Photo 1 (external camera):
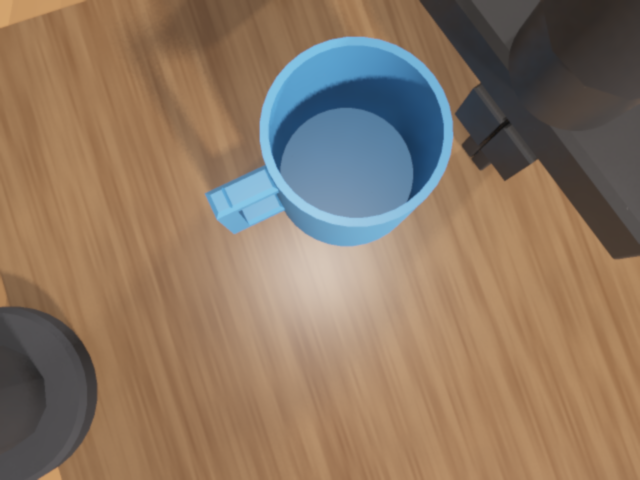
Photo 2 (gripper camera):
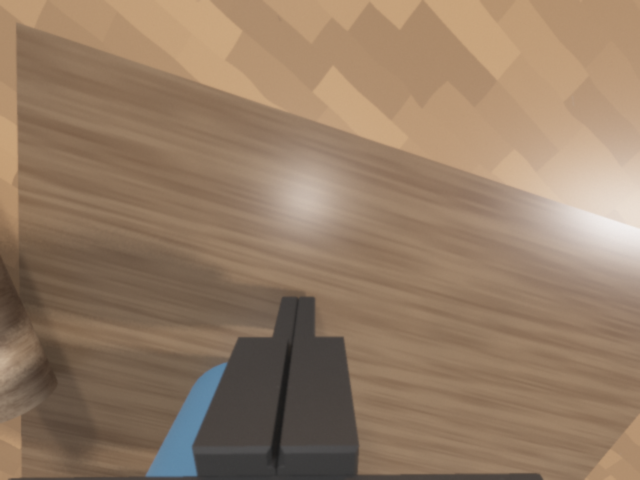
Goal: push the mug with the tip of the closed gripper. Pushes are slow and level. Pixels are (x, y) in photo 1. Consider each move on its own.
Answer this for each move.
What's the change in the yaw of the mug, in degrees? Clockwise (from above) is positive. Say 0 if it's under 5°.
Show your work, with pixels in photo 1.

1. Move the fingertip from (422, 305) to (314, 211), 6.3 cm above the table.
Center of mass: (338, 164)
Looking along the push, its line passes 2.6 cm left of the center of mass.
Pushing on the left turns it clockwise.
Answer: 19

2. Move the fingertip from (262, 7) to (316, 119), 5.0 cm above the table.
Center of mass: (338, 164)
Looking along the push, its line passes 0.1 cm right of the center of mass.
That leaves almost no lever to turn it.
Answer: 0

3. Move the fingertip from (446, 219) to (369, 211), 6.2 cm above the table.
Center of mass: (338, 164)
Looking along the push, its line passes 2.3 cm left of the center of mass.
Pushing on the left turns it clockwise.
Answer: 23
